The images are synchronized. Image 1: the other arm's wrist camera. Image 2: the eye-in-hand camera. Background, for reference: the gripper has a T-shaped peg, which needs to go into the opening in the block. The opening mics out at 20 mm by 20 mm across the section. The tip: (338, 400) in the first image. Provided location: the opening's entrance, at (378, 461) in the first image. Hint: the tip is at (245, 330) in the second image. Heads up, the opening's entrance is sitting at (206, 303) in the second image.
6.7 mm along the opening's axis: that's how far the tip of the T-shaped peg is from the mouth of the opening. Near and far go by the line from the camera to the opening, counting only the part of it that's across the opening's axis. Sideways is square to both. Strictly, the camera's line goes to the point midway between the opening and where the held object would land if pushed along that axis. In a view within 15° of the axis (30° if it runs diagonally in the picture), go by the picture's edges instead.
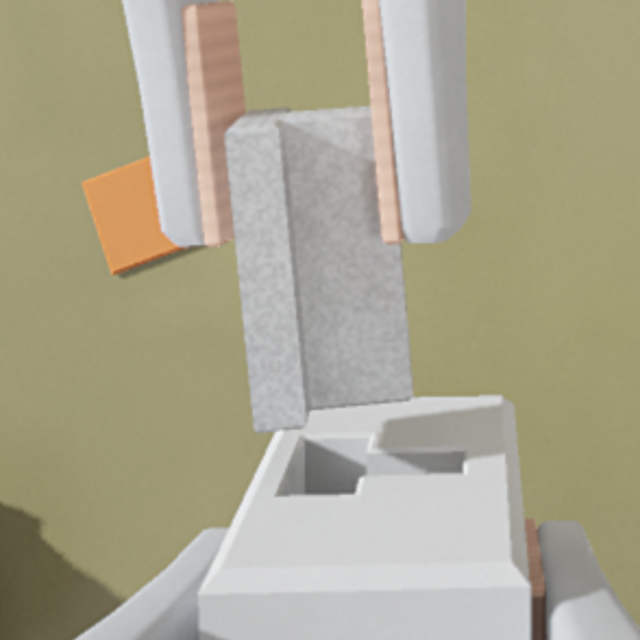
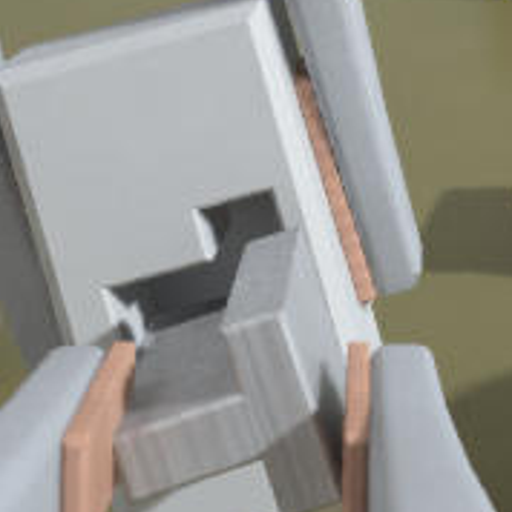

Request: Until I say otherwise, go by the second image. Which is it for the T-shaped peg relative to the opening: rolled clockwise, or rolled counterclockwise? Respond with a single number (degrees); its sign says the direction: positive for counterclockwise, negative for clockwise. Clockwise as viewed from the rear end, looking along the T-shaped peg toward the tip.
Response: 2.7

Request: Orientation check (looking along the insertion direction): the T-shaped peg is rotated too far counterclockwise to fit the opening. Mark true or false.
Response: True

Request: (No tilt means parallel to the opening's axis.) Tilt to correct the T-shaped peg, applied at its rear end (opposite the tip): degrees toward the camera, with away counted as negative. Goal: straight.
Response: -4.3°
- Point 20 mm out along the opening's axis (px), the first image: (375, 293)
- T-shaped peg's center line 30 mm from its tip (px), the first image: (315, 151)
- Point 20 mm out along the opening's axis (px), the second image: (176, 368)
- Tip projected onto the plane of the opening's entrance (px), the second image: (253, 310)
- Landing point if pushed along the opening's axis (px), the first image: (339, 455)
